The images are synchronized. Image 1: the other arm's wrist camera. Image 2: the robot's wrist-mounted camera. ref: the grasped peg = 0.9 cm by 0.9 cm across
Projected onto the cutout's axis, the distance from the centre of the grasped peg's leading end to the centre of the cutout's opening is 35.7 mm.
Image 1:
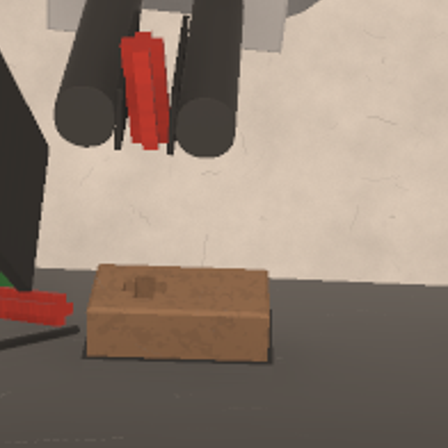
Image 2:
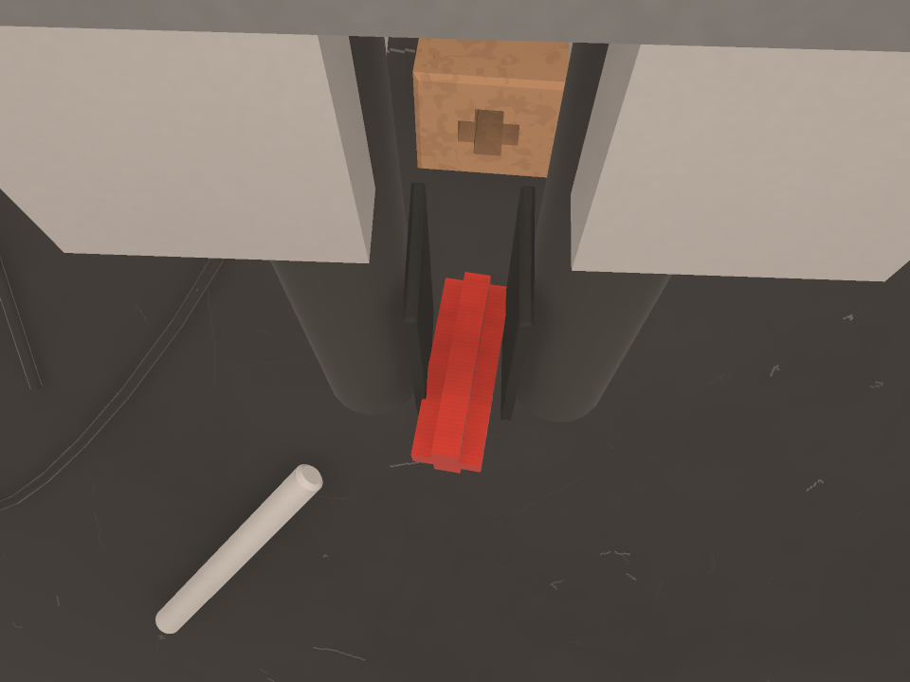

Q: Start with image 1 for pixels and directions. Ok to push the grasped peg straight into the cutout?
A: No. Swing the grasped peg's back end 5.1 degrees right and 9.9 degrees away from the camera, pivoting on its tip. Move the grasped peg 1.6 mm left and 5.7 mm towards the camera. Then guide it straight in.
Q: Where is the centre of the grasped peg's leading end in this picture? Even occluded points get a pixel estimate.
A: (152, 138)
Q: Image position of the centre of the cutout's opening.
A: (145, 286)
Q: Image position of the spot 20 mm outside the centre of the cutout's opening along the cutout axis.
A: (145, 211)
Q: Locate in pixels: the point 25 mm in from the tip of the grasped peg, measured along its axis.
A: (142, 41)
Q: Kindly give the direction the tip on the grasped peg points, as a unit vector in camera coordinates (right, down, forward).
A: [0.02, 0.80, 0.59]
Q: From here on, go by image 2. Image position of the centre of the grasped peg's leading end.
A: (477, 287)
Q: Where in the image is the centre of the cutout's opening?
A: (488, 133)
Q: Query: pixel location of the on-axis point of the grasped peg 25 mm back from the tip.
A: (446, 462)
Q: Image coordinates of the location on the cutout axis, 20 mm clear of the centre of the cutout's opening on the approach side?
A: (478, 225)
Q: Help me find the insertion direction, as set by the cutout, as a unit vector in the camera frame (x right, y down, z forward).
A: [0.10, -0.85, 0.52]
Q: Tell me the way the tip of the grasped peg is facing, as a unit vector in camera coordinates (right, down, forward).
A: [0.17, -0.92, 0.35]
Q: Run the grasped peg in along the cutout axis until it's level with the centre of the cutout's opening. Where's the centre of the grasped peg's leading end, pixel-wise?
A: (496, 107)
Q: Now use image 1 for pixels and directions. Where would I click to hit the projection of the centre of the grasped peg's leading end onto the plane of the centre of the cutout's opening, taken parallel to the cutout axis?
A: (151, 274)
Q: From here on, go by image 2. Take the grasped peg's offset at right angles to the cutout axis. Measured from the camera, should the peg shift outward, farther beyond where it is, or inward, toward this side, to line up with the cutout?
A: Outward
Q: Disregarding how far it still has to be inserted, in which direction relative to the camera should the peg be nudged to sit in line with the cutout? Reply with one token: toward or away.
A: away
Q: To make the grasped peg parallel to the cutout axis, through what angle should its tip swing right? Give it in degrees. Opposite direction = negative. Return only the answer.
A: -3.8
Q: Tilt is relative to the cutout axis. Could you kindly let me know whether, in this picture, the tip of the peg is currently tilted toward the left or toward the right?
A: The tip is tilted toward the right.
